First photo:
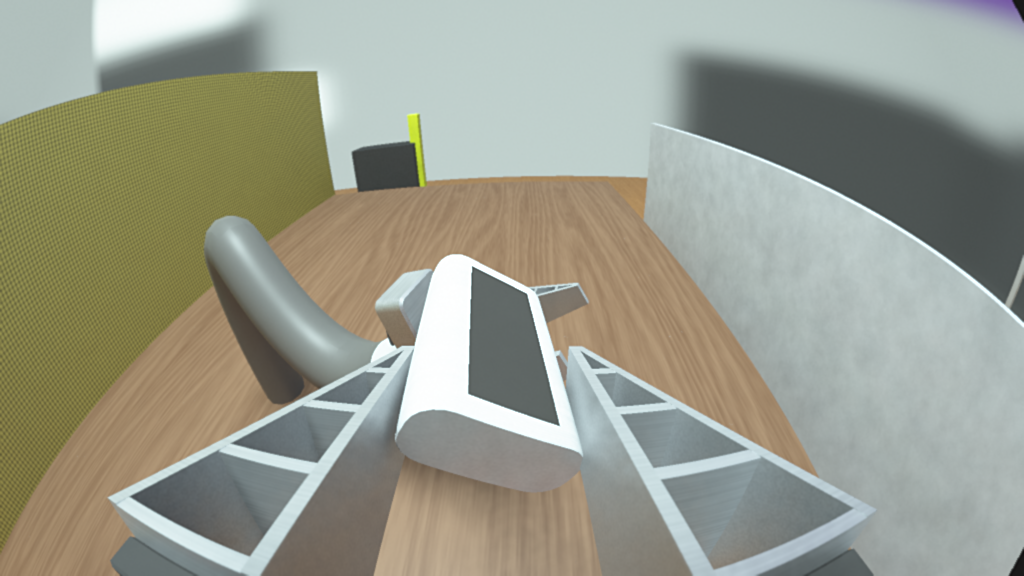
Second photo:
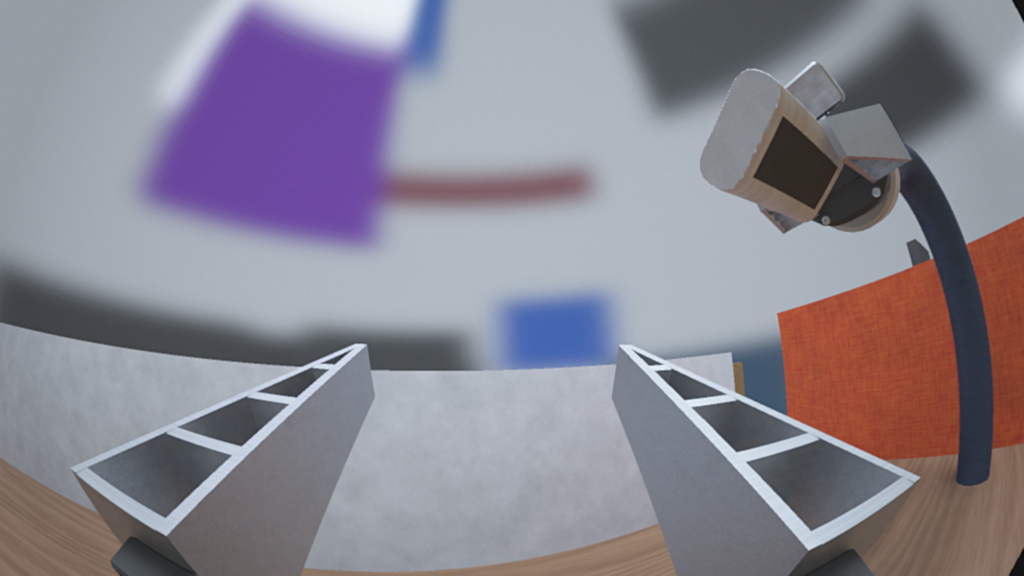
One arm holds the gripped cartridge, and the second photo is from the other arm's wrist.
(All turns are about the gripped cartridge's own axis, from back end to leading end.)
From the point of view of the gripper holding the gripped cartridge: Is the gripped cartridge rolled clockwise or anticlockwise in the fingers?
clockwise
